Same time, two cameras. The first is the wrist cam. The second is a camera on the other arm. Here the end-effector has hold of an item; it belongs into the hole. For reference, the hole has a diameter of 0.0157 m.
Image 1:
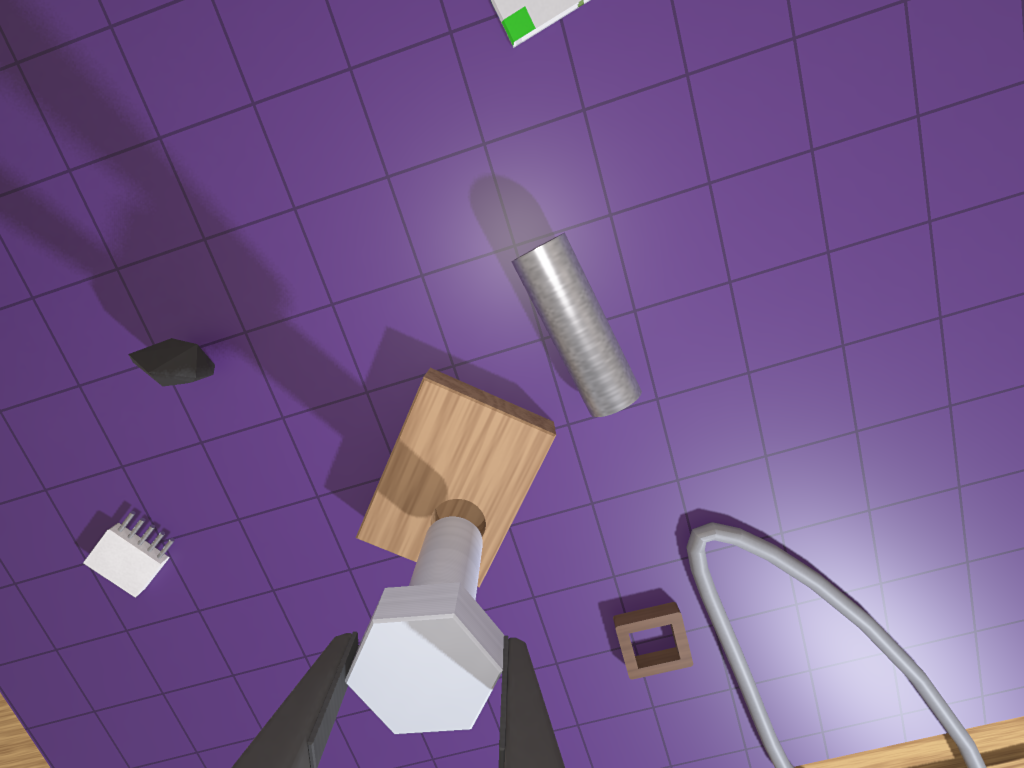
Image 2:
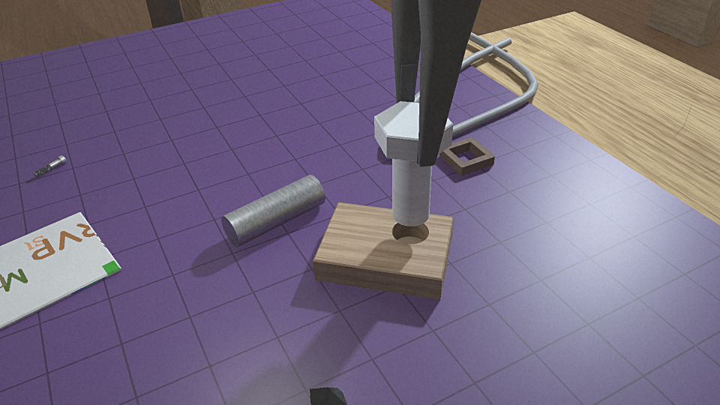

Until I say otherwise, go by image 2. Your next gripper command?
It's lined up and straight, so slide it straight in.
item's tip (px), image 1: (453, 542)
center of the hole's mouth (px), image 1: (458, 524)
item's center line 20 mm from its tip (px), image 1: (442, 590)
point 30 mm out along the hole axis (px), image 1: (443, 590)
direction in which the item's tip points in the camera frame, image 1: [0.02, -0.25, 0.97]
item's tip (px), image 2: (410, 213)
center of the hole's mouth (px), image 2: (410, 231)
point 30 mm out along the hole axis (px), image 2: (411, 174)
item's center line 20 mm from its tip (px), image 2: (411, 175)
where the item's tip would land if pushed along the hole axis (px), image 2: (410, 231)
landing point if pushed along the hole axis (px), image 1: (457, 523)
